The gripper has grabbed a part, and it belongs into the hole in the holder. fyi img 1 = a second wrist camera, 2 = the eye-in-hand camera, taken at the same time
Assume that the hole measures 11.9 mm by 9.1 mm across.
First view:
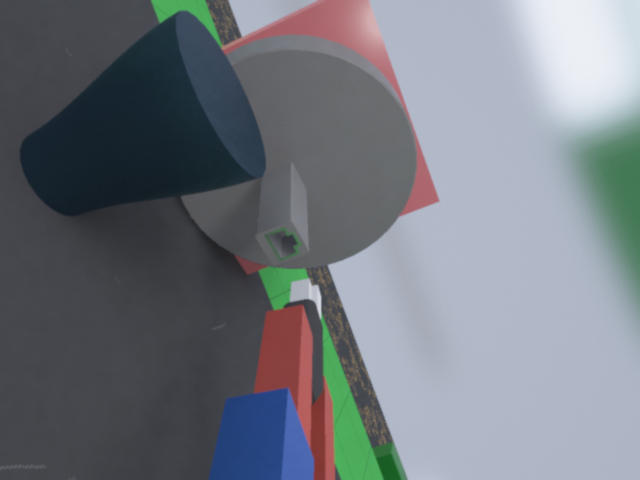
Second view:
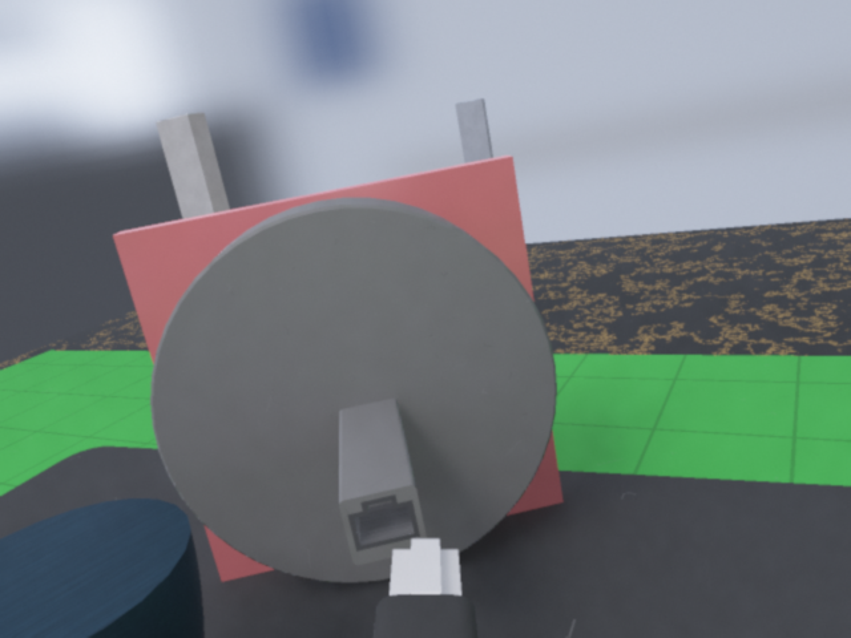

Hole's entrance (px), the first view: (282, 244)
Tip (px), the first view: (304, 293)
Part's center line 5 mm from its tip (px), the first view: (304, 301)
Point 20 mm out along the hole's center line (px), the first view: (281, 275)
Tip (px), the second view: (425, 564)
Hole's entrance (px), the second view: (384, 525)
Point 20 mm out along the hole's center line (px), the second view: (390, 583)
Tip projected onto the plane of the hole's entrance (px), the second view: (411, 494)
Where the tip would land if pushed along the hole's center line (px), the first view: (303, 252)
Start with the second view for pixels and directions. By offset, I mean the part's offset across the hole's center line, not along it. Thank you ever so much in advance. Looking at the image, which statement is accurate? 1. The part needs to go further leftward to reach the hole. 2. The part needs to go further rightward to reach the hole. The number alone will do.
1
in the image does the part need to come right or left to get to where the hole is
left
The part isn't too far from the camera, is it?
No, it isn't.
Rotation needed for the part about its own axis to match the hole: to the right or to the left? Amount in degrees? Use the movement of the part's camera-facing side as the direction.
Left, 10.5 degrees
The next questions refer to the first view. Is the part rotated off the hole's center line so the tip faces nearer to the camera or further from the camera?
Further
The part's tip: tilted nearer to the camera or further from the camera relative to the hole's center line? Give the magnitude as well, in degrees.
Further, 6.4 degrees
